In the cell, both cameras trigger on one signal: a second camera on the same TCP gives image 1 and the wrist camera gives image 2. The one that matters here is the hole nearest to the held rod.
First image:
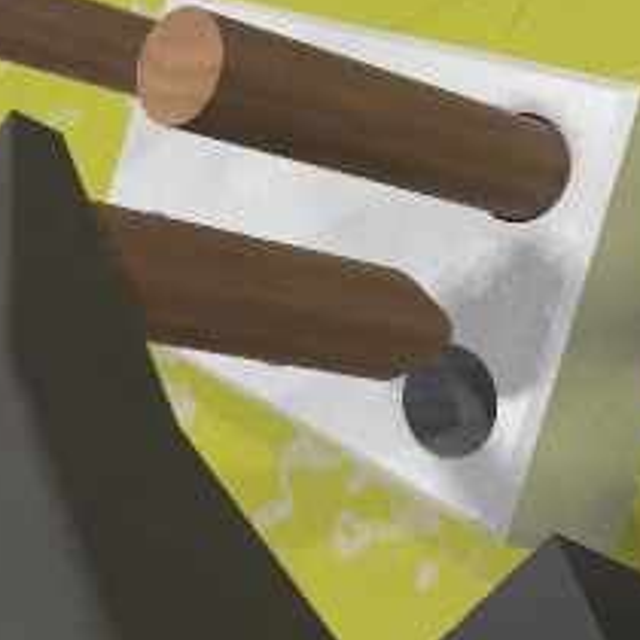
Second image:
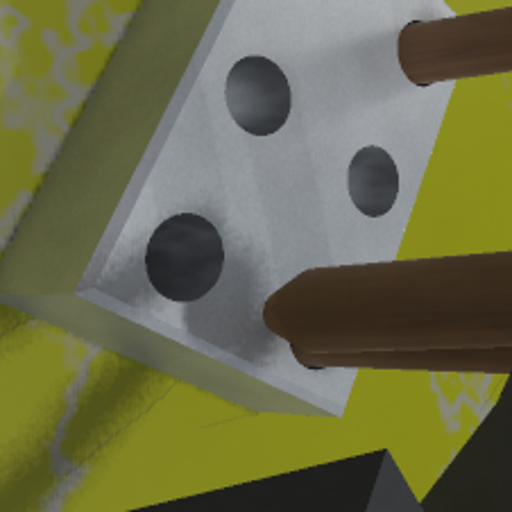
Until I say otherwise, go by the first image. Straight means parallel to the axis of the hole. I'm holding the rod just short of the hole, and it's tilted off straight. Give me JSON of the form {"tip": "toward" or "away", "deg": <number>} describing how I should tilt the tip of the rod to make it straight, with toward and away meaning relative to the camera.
{"tip": "away", "deg": 3}

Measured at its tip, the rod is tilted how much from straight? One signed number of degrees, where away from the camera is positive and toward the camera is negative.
-3°

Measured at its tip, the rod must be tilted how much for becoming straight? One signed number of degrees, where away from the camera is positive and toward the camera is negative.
+3°

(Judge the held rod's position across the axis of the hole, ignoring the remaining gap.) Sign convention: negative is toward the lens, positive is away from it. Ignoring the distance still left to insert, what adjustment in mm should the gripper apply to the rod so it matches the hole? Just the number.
8

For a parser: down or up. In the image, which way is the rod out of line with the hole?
up

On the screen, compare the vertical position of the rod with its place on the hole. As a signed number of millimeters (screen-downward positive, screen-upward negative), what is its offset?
-9 mm
